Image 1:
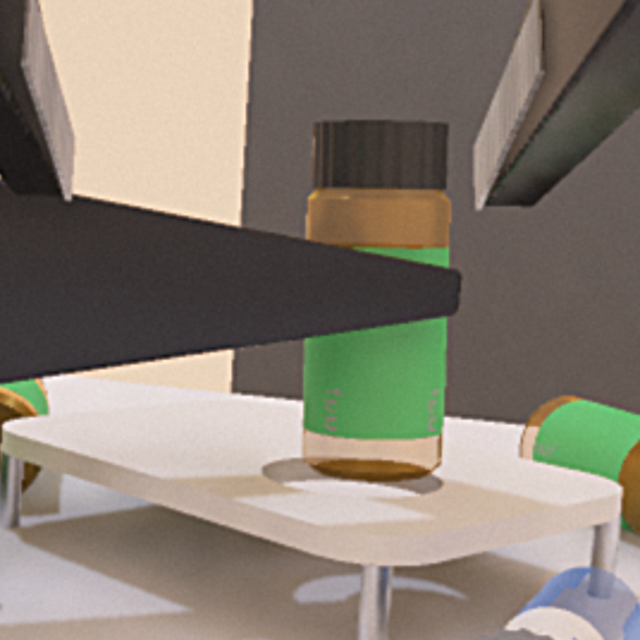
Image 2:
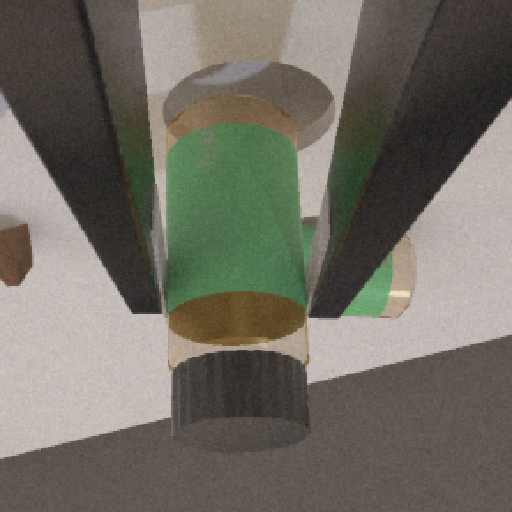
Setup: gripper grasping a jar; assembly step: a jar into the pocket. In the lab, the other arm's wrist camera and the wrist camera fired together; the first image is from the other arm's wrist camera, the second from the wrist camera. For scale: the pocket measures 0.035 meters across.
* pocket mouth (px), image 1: [351, 475]
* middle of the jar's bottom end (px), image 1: [371, 469]
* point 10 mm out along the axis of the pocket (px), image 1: [355, 424]
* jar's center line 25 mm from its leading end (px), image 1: [374, 338]
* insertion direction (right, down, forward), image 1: [-0.05, 0.99, 0.10]
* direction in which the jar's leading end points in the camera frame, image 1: [-0.02, 1.00, 0.09]
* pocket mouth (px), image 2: [248, 115]
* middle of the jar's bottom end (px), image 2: [230, 128]
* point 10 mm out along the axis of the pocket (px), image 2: [248, 158]
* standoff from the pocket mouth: 1.9 mm
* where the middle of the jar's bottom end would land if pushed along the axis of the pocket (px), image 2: [230, 120]
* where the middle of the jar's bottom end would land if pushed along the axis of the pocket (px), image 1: [370, 479]
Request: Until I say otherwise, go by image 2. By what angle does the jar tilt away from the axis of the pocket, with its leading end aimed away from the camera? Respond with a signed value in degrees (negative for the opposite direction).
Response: 1
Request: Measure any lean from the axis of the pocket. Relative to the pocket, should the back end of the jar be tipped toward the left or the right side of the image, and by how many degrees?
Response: Toward the left side, 2 degrees
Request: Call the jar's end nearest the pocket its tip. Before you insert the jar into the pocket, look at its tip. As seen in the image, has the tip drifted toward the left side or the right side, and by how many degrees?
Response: The left side, 2 degrees
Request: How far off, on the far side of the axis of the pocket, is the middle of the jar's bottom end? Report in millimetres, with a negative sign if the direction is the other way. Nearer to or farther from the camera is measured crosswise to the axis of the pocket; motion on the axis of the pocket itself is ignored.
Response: 1.8
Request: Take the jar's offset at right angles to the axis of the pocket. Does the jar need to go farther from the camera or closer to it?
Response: Closer to the camera, by 1.8 mm.
